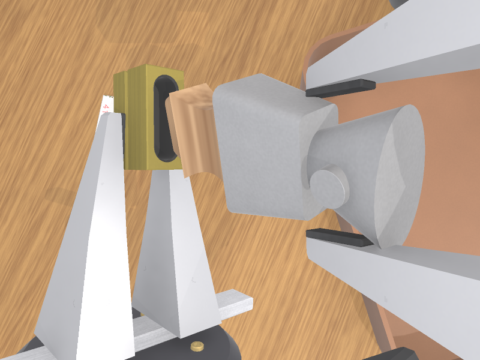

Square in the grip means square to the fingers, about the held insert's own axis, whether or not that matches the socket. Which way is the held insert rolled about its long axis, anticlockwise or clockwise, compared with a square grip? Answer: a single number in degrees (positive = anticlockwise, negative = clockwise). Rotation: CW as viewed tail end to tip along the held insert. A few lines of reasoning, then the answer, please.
Across its tip, its midline runs from (169,97) to (179,153)
Square in the fingers, that would run from (178,96) to (171,154)
So it's rolled about 20° anticlockwise
=> 20

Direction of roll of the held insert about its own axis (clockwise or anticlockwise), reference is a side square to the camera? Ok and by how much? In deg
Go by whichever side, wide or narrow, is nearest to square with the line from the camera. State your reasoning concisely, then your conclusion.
Across its tip, its midline runs from (169,97) to (179,153)
Square to the camera, that would run from (181,97) to (167,154)
So it's rolled about 28° anticlockwise
=> Anticlockwise, 28°

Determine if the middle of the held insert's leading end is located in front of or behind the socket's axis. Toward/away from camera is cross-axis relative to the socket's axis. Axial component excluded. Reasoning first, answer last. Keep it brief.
Tip at (174,125), socket at (166,118)
Gap along the axis ≈ 2.7 mm
Pushed straight in, it lands at (169,126)
Its miss has a component of 1.9 px away from the viewer
Scale that way ≈ 2.49 px/mm
Offset = 1.9 / 2.49 = 0.8 mm
=> Behind

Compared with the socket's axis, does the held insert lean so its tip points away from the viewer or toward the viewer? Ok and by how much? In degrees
Away, 2°

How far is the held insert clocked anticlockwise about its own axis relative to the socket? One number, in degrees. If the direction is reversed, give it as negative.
20

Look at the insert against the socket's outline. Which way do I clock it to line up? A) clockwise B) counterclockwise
A

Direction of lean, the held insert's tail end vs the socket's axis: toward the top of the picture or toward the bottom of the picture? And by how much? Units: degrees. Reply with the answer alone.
Down, 12°

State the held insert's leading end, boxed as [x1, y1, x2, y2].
[163, 95, 184, 155]

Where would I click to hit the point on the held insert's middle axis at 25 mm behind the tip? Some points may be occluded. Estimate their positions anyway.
(224,138)

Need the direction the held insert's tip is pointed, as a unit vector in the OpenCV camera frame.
[-0.69, -0.22, 0.69]

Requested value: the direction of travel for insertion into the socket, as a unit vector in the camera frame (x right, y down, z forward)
[-0.70, -0.01, 0.71]
